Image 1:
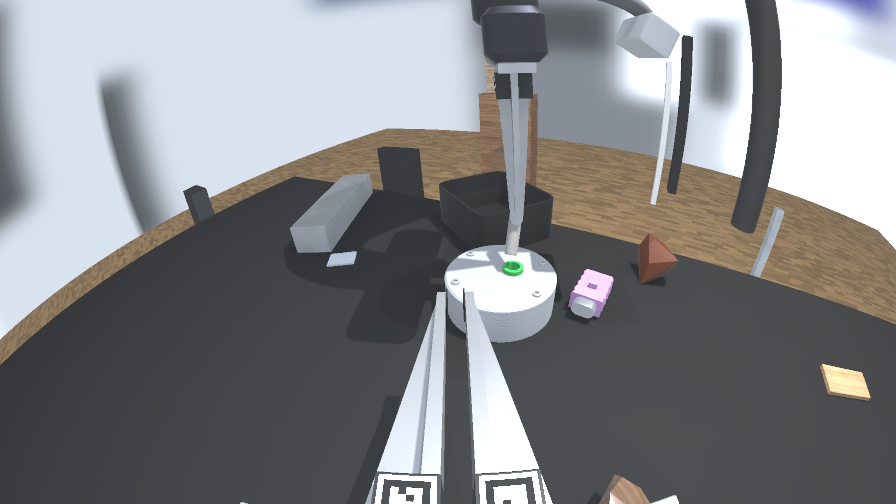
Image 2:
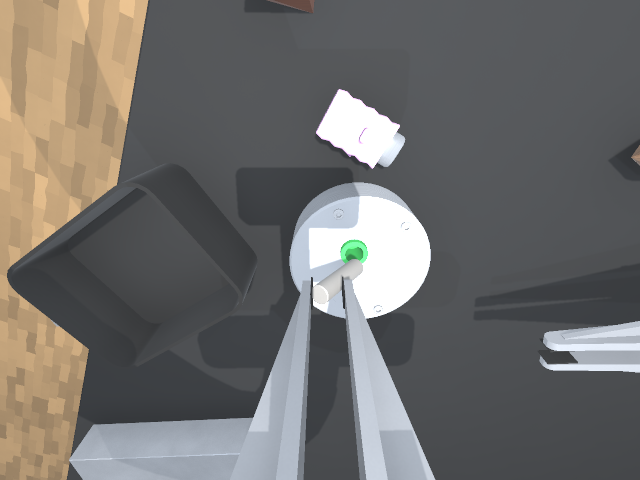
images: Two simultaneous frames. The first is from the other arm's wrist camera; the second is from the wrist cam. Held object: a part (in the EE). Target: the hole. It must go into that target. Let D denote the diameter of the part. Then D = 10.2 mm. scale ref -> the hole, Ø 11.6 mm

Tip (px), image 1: [510, 254]
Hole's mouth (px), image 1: [513, 266]
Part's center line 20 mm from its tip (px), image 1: [514, 229]
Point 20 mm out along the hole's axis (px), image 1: [514, 244]
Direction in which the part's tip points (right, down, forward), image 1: [-0.13, 0.99, 0.03]
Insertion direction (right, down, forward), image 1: [0.07, 0.85, 0.52]
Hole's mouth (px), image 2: [354, 254]
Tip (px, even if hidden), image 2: [355, 266]
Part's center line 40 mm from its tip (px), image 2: [321, 293]
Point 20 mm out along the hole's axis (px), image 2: [357, 271]
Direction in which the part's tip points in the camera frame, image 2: [0.52, -0.26, 0.81]
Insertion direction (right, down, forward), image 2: [0.01, -0.43, 0.90]
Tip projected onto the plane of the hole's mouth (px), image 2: [354, 257]
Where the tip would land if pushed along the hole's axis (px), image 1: [510, 266]
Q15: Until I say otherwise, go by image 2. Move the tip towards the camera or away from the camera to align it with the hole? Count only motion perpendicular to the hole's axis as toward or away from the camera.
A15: Towards
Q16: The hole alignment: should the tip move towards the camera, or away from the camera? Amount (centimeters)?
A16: Towards, 0.24 cm
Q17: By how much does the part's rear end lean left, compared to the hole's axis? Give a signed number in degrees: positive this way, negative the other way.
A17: 29
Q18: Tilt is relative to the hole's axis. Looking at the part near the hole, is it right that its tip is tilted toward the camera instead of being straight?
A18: No
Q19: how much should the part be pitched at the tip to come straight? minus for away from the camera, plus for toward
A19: +15°
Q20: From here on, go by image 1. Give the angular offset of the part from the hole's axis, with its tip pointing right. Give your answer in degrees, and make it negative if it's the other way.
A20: -5
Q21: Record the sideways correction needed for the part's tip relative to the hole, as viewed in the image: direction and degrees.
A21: Right, 5°
